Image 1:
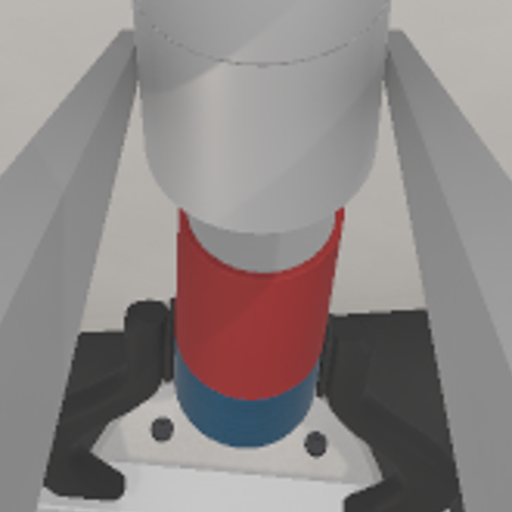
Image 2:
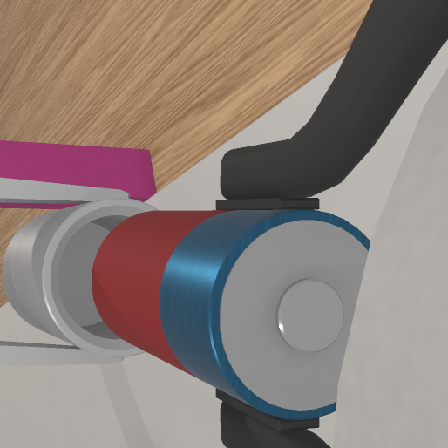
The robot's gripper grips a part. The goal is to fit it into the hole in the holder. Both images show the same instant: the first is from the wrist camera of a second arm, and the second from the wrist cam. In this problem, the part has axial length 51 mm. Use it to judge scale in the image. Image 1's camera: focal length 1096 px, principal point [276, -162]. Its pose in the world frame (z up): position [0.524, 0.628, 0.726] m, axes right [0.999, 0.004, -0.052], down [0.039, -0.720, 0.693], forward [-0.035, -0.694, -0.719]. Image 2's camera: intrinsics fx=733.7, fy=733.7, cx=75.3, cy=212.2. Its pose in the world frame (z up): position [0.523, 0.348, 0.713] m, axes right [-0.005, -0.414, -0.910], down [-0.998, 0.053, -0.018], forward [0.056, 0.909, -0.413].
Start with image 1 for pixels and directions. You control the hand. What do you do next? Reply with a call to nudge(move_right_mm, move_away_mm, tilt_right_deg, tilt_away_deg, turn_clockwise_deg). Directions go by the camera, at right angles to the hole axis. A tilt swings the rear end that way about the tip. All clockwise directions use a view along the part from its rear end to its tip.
nudge(-0.2, -1.2, 3, 0, 0)
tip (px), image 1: [261, 204]
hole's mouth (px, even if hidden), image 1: [260, 135]
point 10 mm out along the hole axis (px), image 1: [260, 179]
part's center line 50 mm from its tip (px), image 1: [245, 376]
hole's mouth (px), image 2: [120, 277]
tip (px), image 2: [156, 279]
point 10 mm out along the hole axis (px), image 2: [136, 278]
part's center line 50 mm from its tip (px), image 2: [306, 315]
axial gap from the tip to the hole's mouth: 17.7 mm
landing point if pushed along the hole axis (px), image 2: [125, 276]
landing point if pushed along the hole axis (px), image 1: [262, 129]
